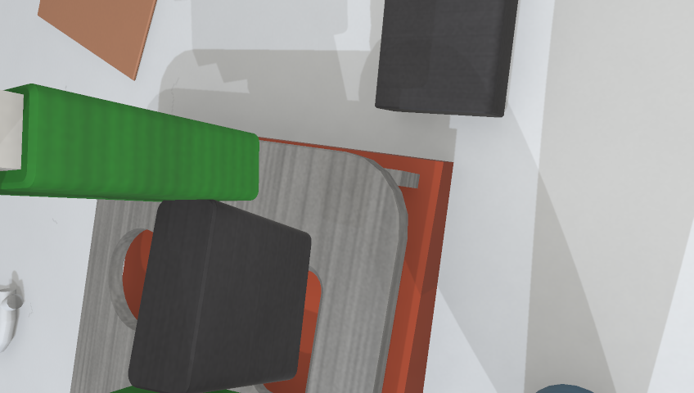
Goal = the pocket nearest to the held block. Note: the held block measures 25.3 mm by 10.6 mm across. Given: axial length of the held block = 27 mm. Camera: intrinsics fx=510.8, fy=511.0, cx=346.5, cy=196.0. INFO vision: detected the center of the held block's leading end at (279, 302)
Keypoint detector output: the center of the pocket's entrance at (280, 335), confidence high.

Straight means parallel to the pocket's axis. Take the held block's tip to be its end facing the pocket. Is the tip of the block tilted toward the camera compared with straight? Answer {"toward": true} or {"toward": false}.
{"toward": false}

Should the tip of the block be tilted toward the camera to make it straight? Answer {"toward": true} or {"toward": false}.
{"toward": true}

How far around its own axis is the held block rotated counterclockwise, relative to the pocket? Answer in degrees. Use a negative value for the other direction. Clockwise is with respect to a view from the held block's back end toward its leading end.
10.5

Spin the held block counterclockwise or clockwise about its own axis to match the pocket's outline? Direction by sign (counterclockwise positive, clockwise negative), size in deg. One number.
-10.5

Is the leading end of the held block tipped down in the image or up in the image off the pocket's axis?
down

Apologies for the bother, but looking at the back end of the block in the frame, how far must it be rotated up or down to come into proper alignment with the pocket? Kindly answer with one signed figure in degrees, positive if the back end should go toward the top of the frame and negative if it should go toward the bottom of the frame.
-8.5°

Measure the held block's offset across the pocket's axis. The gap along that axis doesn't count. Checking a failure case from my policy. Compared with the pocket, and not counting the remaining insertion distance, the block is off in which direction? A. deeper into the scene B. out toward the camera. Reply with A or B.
B

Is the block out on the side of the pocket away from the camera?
No

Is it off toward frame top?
Yes

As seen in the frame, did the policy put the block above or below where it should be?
Above

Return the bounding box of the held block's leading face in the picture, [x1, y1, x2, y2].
[245, 230, 313, 381]

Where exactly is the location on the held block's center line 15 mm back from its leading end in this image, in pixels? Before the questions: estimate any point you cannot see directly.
(226, 296)

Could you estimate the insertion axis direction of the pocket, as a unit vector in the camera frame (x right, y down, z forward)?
[0.53, 0.05, 0.85]

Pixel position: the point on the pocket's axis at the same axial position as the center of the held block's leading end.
(231, 349)

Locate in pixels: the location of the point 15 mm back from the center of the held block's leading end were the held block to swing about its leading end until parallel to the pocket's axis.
(216, 314)
